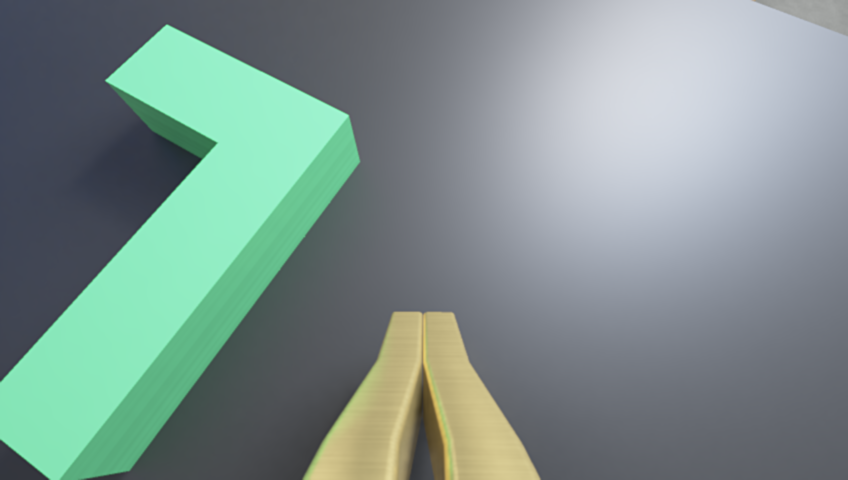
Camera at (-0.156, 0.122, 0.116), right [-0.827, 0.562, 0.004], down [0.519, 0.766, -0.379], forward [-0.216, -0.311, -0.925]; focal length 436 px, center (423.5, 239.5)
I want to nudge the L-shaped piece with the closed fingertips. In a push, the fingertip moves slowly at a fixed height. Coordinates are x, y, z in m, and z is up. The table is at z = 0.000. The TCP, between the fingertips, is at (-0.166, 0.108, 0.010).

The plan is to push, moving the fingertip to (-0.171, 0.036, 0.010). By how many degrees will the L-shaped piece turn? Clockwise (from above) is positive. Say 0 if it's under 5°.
-23
